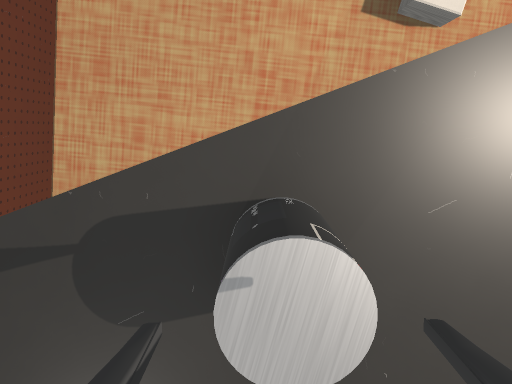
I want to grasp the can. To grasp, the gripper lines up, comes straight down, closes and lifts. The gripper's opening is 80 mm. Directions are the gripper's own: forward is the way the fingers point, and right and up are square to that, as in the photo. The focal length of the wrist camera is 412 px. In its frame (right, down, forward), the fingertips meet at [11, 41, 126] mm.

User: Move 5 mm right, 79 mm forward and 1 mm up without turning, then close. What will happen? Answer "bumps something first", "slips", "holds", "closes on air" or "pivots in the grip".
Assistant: slips

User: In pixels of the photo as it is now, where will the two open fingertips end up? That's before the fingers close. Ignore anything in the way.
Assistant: [208, 250] and [370, 248]

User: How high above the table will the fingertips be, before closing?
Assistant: 88 mm

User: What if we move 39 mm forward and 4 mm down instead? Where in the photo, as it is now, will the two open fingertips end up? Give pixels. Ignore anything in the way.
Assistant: [184, 290] and [384, 287]

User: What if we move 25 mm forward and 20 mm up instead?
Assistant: [175, 243] and [398, 240]

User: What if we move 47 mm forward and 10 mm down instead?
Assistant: [188, 298] and [378, 296]

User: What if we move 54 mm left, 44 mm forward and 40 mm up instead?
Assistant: [48, 183] and [248, 180]

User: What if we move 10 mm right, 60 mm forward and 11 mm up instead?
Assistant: [213, 240] and [392, 238]

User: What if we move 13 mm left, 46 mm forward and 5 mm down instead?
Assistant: [156, 285] and [347, 283]

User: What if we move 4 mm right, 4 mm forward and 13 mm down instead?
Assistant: [180, 361] and [430, 358]

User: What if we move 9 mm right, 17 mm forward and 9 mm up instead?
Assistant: [198, 280] and [431, 277]
